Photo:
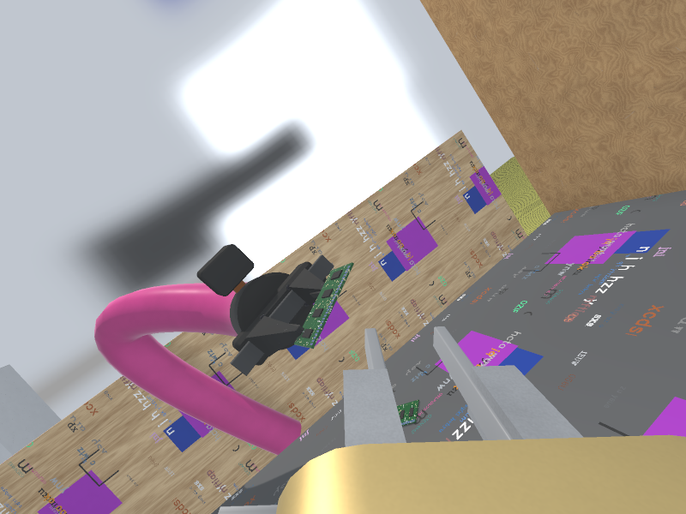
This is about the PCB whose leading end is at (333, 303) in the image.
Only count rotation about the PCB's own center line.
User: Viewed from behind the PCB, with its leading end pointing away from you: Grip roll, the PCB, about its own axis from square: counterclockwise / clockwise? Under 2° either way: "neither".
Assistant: clockwise
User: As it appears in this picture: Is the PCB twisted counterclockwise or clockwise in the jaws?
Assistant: counterclockwise
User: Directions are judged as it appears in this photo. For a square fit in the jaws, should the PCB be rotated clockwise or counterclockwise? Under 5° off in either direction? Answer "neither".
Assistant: clockwise
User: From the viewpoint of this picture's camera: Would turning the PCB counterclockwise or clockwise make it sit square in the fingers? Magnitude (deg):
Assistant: clockwise, 11°
